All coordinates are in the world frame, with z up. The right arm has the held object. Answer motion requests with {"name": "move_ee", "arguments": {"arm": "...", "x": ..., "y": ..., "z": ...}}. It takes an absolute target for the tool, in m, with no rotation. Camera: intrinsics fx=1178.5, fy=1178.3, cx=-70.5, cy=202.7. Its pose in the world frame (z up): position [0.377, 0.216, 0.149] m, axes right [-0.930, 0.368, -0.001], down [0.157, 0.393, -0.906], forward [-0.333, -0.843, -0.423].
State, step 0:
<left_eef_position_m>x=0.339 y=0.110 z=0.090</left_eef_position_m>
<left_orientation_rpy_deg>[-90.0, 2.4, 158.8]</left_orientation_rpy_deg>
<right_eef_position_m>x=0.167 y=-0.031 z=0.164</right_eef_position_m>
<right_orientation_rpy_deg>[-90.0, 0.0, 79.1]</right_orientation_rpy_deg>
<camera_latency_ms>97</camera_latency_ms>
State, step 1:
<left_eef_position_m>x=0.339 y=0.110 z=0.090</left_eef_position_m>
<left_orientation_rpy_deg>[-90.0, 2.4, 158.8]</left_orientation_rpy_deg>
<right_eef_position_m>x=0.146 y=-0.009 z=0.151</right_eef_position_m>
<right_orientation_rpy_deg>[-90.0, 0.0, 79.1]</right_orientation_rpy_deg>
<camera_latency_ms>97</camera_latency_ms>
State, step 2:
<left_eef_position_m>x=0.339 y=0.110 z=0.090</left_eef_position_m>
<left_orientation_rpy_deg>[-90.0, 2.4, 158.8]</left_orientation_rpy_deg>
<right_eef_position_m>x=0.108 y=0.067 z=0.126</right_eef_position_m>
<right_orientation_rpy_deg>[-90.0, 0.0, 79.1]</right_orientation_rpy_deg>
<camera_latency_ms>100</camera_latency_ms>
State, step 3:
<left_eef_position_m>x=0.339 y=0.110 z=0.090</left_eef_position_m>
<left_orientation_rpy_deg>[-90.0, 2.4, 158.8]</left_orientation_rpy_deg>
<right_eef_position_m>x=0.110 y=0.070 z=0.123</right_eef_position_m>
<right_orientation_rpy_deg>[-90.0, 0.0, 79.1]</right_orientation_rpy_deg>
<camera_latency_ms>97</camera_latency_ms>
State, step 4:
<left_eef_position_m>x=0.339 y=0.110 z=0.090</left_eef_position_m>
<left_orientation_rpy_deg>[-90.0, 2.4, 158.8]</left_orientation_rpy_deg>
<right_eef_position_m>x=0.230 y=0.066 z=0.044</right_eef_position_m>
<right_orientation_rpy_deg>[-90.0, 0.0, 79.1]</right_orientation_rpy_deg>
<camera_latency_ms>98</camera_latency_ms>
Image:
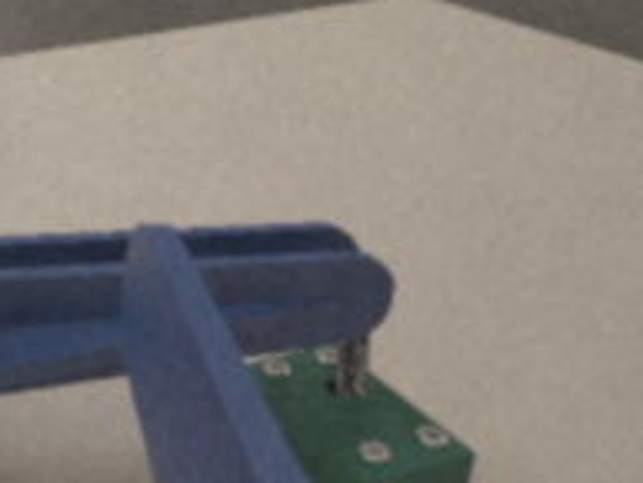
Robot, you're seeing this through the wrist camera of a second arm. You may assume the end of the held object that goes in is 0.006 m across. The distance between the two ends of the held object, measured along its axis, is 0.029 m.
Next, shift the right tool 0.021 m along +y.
{"name": "move_ee", "arguments": {"arm": "right", "x": 0.230, "y": 0.087, "z": 0.044}}

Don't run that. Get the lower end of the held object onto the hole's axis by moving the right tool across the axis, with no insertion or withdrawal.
{"name": "move_ee", "arguments": {"arm": "right", "x": 0.230, "y": 0.064, "z": 0.044}}
